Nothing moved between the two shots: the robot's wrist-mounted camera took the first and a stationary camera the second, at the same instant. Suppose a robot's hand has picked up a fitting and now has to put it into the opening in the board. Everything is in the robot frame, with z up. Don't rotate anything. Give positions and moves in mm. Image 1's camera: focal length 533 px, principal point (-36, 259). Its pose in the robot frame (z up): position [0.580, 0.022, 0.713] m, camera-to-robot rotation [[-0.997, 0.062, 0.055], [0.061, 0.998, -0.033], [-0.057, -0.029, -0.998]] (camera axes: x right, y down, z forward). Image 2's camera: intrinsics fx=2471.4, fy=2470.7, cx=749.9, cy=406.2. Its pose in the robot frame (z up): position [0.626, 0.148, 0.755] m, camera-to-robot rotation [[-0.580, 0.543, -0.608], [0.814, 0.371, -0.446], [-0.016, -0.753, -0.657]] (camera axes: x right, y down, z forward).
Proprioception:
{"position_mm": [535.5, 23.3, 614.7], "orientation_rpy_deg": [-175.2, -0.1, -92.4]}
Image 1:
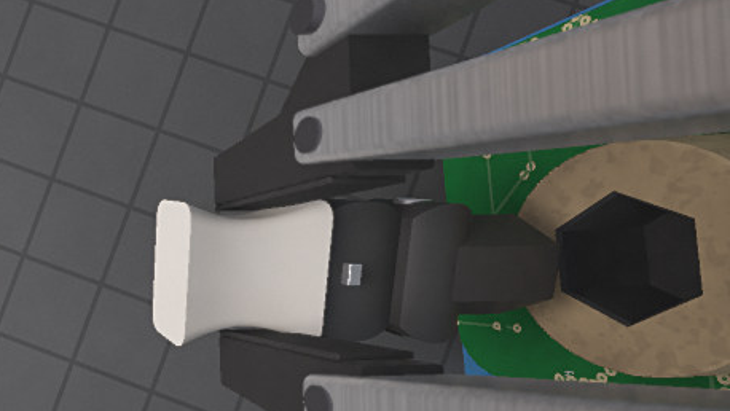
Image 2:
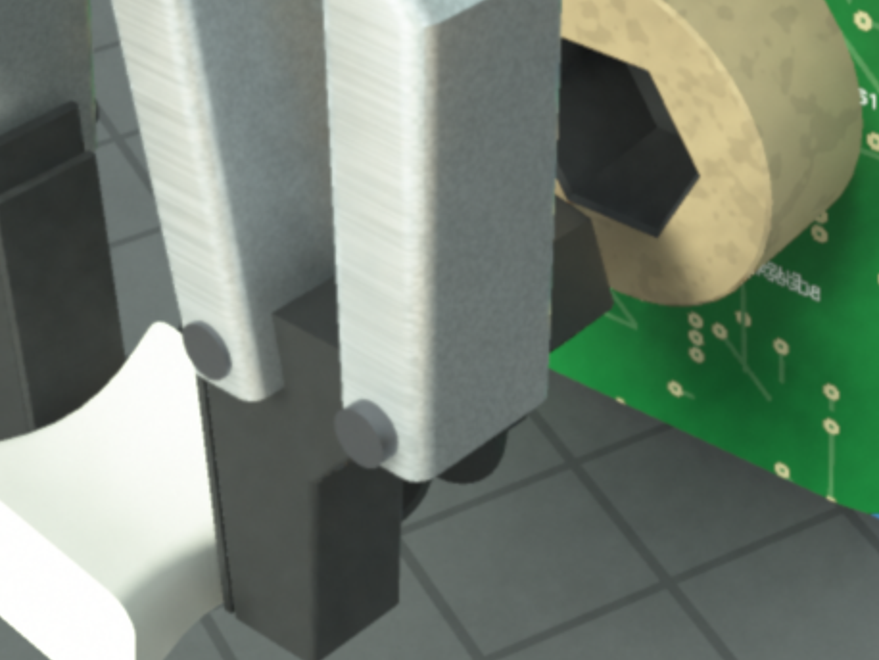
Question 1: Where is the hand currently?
[535.5, 23.3, 614.7]
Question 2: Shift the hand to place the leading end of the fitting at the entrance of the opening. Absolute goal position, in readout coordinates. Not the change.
[525.5, 23.1, 622.1]
